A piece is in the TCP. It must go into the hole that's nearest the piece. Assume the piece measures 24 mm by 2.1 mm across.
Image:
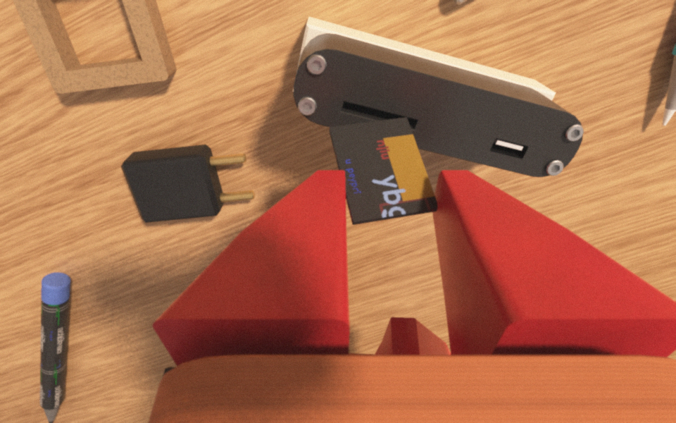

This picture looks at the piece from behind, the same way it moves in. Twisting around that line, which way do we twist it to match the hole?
Clockwise.
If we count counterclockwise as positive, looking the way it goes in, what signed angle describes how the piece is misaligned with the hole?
15°
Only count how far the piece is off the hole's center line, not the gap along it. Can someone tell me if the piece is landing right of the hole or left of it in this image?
It's landing left of it.
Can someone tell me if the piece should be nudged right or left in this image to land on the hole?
It should be nudged right.
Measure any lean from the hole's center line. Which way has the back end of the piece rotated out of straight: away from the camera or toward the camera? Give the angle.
Away from the camera, 33°
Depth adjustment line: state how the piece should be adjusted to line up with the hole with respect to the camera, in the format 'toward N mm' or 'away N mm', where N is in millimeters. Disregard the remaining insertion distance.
away 3 mm
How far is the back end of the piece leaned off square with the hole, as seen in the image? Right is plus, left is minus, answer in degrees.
2°
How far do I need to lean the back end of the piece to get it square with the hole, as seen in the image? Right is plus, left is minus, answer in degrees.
-2°
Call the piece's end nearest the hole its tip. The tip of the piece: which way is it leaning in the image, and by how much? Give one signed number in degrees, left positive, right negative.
2°
